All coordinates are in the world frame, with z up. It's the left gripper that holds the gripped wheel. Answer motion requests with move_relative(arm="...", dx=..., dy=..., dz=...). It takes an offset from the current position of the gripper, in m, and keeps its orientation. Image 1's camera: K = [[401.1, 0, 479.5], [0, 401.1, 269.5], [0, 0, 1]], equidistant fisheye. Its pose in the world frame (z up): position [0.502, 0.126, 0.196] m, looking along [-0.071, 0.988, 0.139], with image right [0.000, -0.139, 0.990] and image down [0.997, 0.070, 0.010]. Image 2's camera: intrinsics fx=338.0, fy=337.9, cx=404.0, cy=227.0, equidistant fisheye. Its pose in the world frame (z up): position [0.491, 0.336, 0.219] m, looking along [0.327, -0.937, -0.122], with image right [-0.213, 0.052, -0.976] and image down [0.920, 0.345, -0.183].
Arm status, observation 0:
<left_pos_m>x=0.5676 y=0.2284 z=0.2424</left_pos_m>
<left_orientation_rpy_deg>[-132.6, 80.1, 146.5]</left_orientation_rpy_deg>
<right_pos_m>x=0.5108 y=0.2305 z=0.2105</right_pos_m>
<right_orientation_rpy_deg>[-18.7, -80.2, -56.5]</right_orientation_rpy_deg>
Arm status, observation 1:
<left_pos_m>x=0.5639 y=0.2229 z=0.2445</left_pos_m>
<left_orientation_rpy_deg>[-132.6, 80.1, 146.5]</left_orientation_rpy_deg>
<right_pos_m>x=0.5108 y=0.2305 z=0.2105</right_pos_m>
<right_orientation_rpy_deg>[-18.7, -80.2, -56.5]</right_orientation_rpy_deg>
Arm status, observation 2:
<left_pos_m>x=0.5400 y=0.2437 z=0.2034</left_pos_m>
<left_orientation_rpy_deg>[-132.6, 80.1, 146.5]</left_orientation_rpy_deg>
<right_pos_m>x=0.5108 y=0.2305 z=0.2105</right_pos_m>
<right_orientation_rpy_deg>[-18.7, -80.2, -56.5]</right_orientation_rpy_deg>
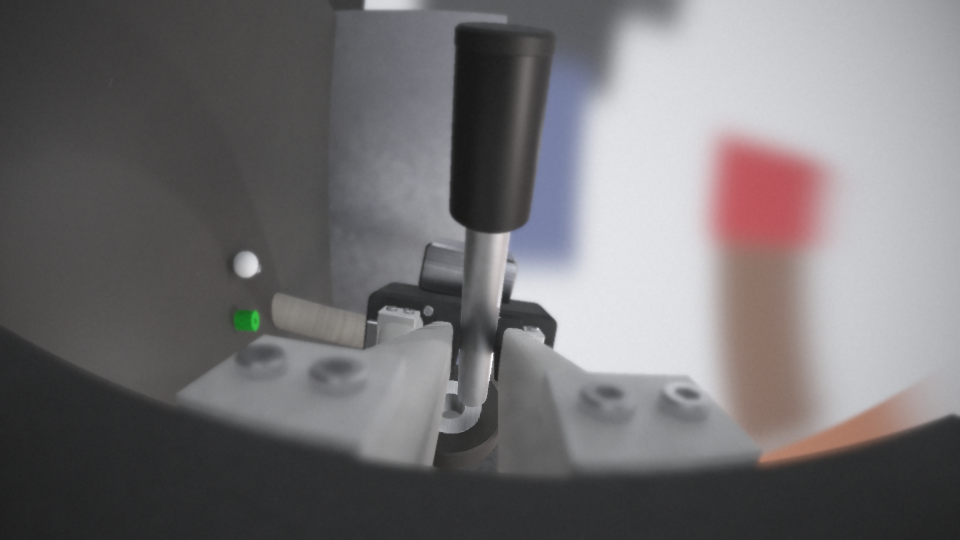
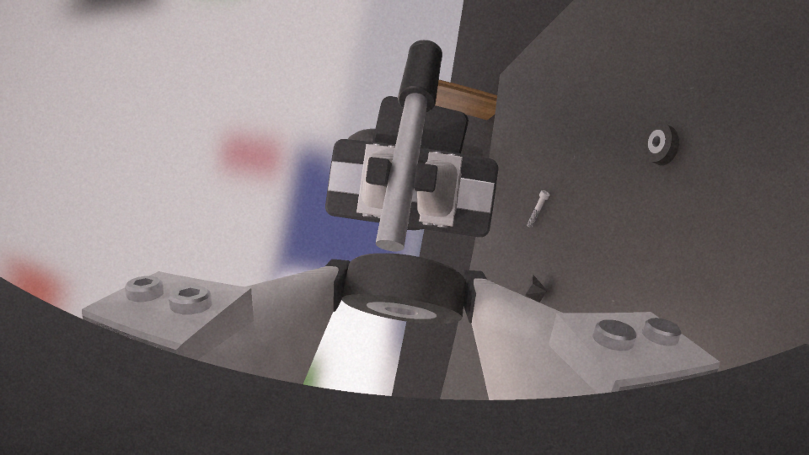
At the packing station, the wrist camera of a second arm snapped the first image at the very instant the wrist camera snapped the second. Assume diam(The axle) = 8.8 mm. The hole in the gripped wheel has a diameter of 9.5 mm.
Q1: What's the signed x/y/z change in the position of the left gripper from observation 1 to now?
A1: x=-0.0239 y=0.0208 z=-0.0411
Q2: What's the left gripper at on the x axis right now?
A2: 0.5400
